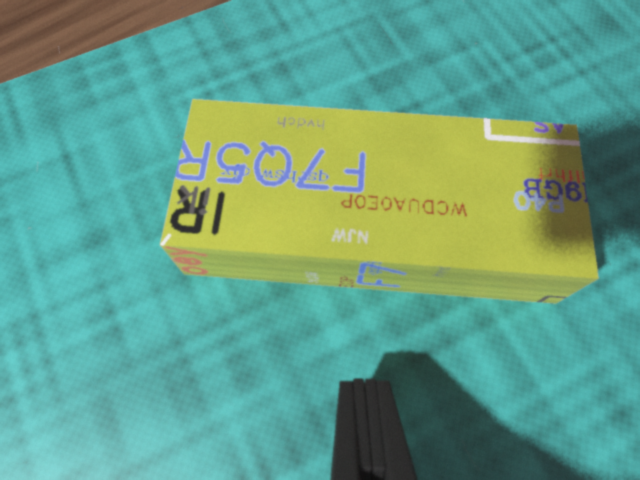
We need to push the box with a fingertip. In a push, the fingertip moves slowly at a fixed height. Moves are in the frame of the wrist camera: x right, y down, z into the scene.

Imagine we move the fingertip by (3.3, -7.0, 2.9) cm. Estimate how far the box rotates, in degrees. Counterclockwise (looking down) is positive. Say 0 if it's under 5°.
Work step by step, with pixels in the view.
The push goes from (363, 394) to (467, 128).
In the view, it goes mostly up.
The center of mass is at (374, 201). Projected to the push's height, it's at (375, 197).
The push's line passes right of the center of mass.
Pushing up, right of the center of mass, turns it counterclockwise.
Answer: 44

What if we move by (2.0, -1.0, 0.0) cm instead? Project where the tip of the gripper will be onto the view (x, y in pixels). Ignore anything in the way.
(445, 351)

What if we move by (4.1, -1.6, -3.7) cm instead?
(635, 364)
